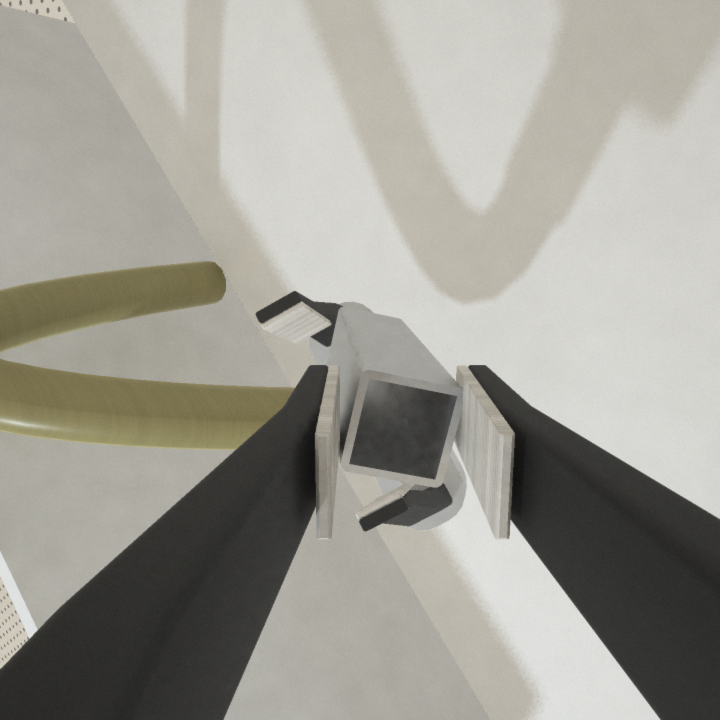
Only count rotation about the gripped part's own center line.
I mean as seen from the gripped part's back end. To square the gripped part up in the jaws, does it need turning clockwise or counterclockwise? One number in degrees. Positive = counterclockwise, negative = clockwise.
+13
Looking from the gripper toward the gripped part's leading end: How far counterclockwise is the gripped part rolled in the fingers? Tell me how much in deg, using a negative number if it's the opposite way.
-13
